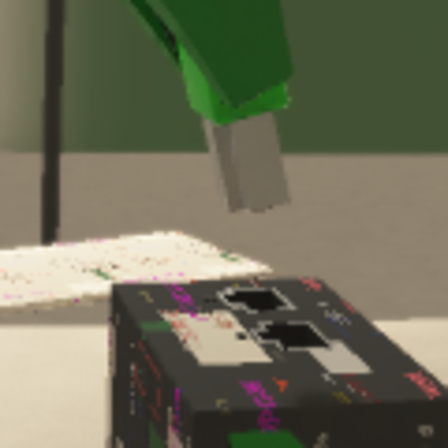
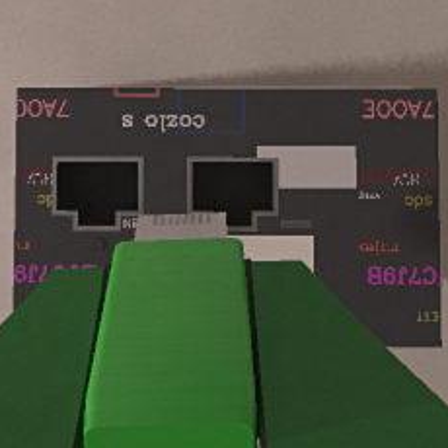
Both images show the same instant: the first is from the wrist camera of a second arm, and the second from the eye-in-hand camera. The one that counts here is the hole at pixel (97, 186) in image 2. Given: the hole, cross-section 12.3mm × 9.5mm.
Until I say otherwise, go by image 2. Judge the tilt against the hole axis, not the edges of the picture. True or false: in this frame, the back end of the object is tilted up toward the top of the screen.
False
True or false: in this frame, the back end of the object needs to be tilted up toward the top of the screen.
True
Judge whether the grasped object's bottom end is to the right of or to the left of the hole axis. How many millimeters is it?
right, 13.9 mm
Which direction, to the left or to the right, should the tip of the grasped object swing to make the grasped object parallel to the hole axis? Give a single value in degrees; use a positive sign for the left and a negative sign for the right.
-2
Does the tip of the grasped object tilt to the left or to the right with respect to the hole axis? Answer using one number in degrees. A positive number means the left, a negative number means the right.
2
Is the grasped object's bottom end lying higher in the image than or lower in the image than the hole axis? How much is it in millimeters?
lower, 5.2 mm
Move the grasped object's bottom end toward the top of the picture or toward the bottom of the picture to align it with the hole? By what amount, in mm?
up, 5.2 mm
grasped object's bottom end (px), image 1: (259, 200)
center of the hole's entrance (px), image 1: (260, 299)
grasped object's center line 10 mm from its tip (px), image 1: (246, 139)
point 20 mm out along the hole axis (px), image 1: (266, 182)
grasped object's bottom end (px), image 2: (183, 237)
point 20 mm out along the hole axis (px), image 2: (79, 197)
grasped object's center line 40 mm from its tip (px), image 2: (175, 389)
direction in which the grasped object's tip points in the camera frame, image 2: [-0.01, -0.17, 0.99]
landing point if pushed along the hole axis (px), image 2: (189, 221)
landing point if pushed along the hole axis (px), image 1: (252, 324)
